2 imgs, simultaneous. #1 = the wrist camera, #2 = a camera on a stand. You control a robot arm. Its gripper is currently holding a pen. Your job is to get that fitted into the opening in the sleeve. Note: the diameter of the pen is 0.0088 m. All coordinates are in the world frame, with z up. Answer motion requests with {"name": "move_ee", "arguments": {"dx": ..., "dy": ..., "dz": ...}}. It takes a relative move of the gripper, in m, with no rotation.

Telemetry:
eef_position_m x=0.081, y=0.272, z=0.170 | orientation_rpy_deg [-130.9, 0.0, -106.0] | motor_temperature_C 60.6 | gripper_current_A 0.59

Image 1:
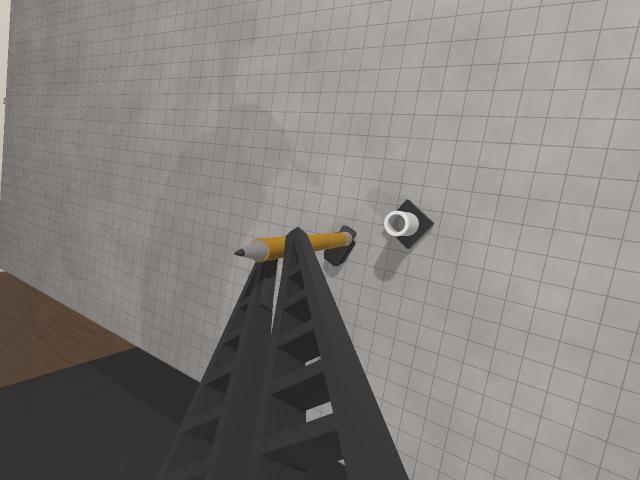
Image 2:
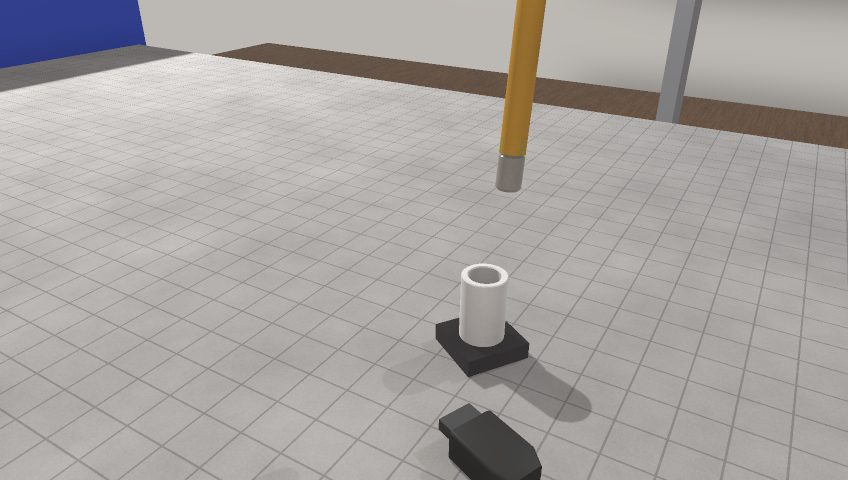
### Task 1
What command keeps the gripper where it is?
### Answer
{"name": "move_ee", "arguments": {"dx": 0.000, "dy": 0.000, "dz": 0.000}}
